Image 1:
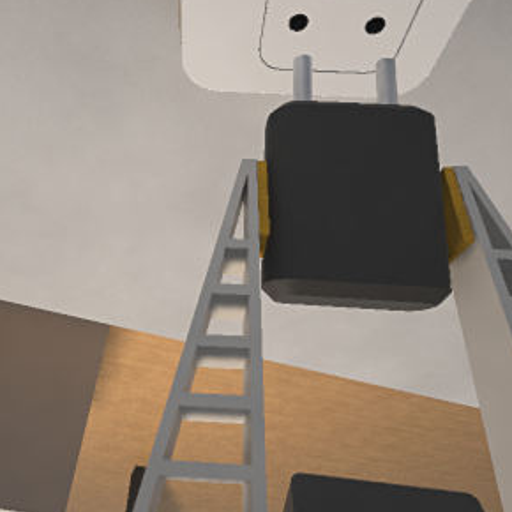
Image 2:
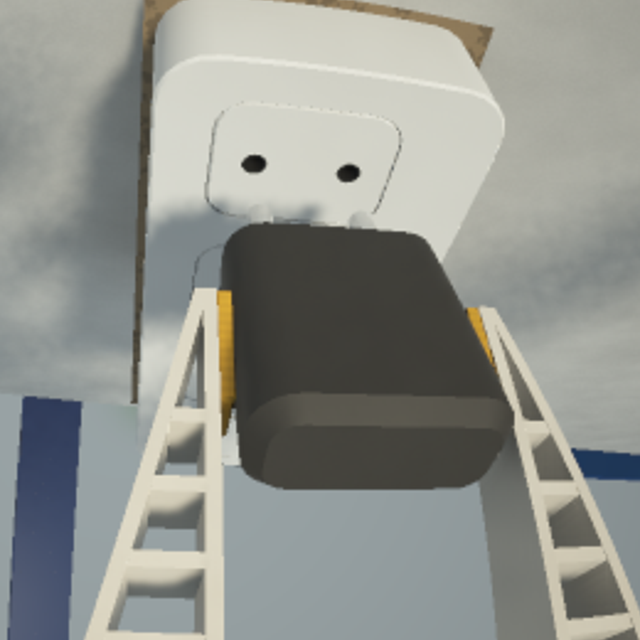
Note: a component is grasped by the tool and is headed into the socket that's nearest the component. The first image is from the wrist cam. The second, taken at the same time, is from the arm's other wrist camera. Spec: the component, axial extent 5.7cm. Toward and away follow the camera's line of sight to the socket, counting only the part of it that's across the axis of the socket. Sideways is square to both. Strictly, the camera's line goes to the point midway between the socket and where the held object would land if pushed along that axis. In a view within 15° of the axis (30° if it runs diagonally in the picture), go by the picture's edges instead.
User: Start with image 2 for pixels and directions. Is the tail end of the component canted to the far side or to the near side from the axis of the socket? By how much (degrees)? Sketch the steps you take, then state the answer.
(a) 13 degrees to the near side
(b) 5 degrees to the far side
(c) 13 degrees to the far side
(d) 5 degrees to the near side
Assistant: If it were straight, the component would be seen about 45° from end-on
It's seen about 32° from end-on
Its tail end leans 45 - 32 = 13° to the near side, so its tip points to the far side
Answer: a
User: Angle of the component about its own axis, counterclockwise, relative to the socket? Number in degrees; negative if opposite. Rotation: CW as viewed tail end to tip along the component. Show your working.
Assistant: Across its tip, its midline runs from [247, 212] to [369, 220]
Matched to the socket, that would run from [247, 211] to [369, 221]
So it's rolled about 1° counterclockwise
Answer: 1
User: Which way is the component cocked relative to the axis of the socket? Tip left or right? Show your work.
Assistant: Tip at [309, 215]
50 mm back along its center line: [375, 419]
If it were straight, that would be at [344, 470]
The difference has a component of 34.2 px right
At about 7.36 px/mm, that's 34.2 / 7.36 = 4.6 mm
Its tail end leans asin(4.6 / 50) = 5° that way, so its tip points left
Answer: Left
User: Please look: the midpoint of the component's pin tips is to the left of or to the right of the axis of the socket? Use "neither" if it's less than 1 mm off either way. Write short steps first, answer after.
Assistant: Tip at [309, 215], socket at [302, 168]
Gap along the axis ≈ 13.4 mm
Pushed straight in, it lands at [301, 168]
Its miss has a component of 0.9 px left
Scale that way ≈ 5.08 px/mm
Offset = 0.9 / 5.08 = 0.2 mm
Answer: neither
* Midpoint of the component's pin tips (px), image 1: [343, 60]
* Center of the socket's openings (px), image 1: [336, 24]
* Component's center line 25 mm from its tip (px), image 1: [347, 157]
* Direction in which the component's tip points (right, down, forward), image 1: [0.07, -0.95, 0.29]
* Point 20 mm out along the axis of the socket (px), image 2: [315, 242]
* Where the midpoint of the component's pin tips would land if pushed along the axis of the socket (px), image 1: [337, 24]
